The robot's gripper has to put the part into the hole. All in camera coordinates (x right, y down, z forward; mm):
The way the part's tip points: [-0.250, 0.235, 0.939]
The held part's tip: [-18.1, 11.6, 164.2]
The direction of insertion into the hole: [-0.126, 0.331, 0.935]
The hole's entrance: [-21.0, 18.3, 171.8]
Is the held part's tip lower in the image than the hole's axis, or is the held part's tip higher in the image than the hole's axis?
Higher
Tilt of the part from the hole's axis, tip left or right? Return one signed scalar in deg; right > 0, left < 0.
-7
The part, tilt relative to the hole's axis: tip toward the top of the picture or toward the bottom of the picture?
Up
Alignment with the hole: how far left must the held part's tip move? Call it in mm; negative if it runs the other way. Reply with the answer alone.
1.8
